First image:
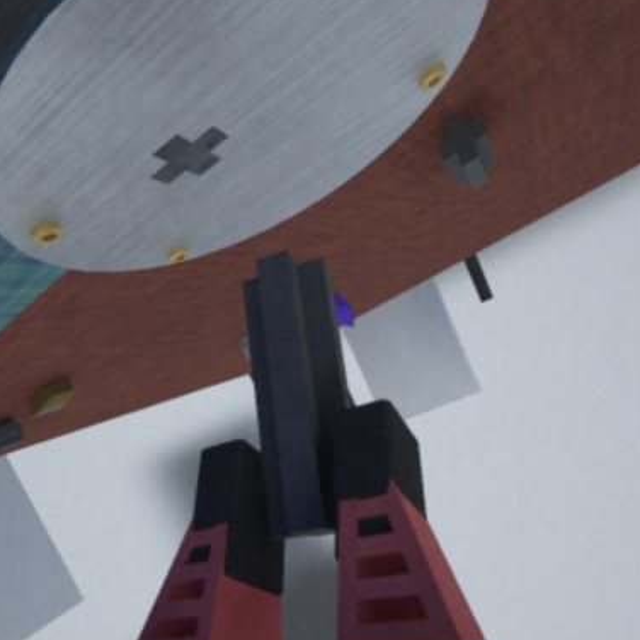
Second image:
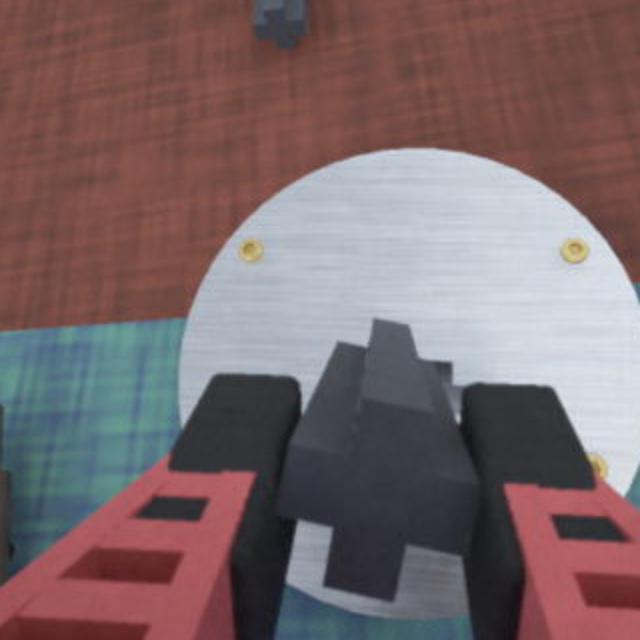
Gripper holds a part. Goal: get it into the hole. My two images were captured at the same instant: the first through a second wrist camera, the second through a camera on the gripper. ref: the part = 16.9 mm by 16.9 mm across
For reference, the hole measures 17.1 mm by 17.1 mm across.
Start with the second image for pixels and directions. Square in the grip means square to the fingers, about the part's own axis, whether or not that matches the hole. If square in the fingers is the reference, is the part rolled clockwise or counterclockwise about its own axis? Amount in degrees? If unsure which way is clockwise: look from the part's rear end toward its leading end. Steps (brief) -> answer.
Across its leading end, its midline runs from (334, 358) to (429, 378)
Square in the fingers, that would run from (333, 366) to (430, 370)
So it's rolled about 10° clockwise
So: clockwise, 10°
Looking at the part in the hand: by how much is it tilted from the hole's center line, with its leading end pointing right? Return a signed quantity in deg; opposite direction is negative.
-6
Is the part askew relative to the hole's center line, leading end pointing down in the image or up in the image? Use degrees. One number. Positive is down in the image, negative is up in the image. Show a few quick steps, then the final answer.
Leading end at (381, 368)
50 mm back along its center line: (378, 493)
If it were straight, that would be at (315, 252)
The difference has a component of 230.3 px down in the image
At about 10.79 px/mm, that's 230.3 / 10.79 = 21.3 mm
Its rear end leans asin(21.3 / 50) = 25° that way, so its leading end points up in the image
So: -25
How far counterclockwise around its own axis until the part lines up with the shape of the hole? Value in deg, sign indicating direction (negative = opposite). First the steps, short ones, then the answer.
Across its leading end, its midline runs from (334, 358) to (429, 378)
Matched to the hole, that would run from (333, 366) to (430, 370)
So it's rolled about 10° clockwise
So: +10
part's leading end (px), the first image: (286, 277)
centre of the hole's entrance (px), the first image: (189, 157)
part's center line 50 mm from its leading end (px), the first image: (319, 524)
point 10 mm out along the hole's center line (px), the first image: (210, 203)
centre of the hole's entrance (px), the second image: (437, 398)
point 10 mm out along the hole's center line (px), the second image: (435, 390)
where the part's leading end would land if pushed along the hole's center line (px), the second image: (399, 399)
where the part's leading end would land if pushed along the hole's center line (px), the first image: (219, 130)
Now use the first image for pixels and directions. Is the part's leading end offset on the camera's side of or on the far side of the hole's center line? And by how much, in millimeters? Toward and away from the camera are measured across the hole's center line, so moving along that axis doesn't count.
camera's side, 3.4 mm
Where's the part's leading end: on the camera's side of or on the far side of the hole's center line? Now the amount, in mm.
camera's side, 3.4 mm
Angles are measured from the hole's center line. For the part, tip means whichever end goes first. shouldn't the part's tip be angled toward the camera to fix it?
yes
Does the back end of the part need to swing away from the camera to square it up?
Yes
